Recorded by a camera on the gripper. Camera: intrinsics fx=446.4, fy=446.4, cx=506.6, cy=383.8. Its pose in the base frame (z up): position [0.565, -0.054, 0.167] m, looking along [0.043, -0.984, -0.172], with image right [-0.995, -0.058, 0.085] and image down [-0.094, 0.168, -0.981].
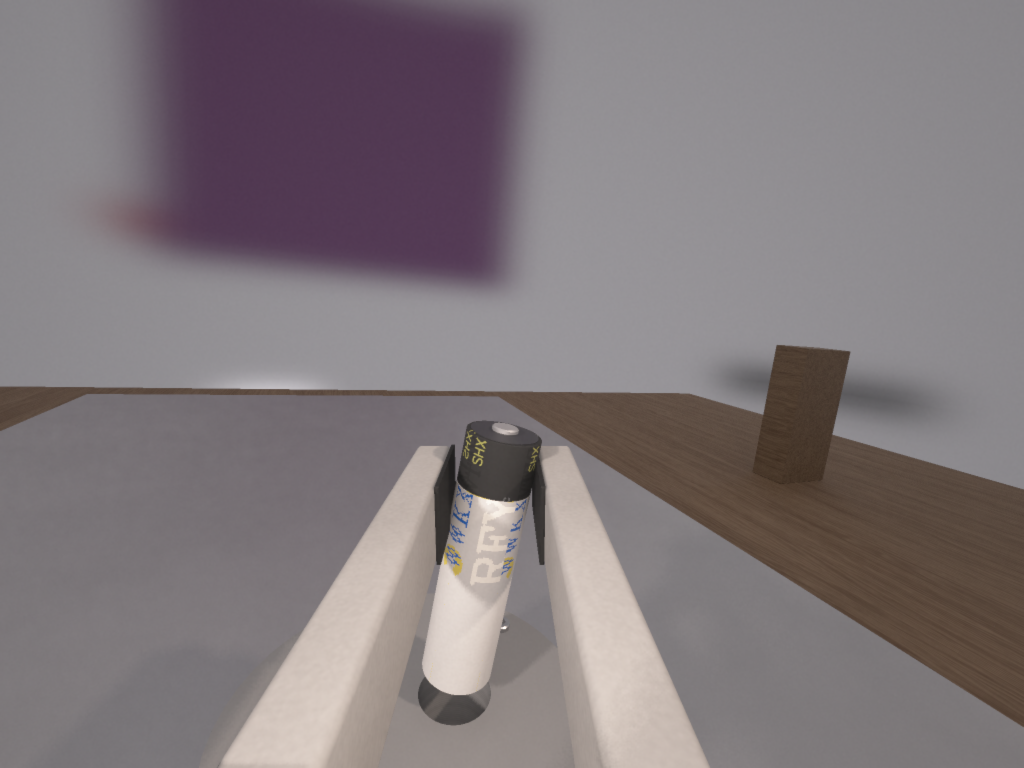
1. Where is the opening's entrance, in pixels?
(454, 691)

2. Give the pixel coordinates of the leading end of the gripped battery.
(456, 666)

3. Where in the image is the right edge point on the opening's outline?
(490, 692)

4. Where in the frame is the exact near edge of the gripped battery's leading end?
(454, 696)

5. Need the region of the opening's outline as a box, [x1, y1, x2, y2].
[418, 663, 490, 725]

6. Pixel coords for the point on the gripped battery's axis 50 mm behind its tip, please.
(492, 490)

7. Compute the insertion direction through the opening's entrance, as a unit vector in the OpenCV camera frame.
[-0.09, 0.98, 0.17]

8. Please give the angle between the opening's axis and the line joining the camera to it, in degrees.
45.3 deg

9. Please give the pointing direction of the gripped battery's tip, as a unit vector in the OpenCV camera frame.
[-0.20, 0.97, 0.17]

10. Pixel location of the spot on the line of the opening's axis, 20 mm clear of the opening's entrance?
(459, 624)

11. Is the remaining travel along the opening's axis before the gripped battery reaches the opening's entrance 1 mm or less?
No

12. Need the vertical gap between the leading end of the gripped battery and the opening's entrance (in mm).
8 mm

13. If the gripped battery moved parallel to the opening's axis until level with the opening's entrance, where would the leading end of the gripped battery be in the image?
(454, 690)

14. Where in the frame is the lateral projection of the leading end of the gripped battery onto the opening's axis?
(456, 666)

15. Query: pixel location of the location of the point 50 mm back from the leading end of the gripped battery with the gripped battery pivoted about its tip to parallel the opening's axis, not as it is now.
(470, 486)

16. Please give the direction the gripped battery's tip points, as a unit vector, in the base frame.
[0.11, 0.00, -0.99]

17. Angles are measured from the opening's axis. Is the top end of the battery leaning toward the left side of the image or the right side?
Right side

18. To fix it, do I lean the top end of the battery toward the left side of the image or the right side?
Left side

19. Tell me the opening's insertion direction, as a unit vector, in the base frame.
[0.00, 0.00, -1.00]

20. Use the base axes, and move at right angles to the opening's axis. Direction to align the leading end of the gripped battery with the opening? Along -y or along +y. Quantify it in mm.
0 mm

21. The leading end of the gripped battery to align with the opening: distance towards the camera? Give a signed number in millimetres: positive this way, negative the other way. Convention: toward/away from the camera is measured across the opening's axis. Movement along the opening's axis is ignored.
0

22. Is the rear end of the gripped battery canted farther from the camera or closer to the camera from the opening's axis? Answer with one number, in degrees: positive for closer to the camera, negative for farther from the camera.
0.5
